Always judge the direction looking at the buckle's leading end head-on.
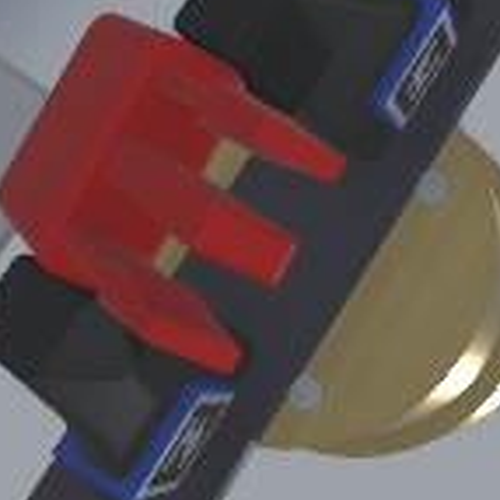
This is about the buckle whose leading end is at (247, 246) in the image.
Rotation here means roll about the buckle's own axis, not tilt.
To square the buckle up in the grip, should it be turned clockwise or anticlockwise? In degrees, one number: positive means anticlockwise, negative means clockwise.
-4
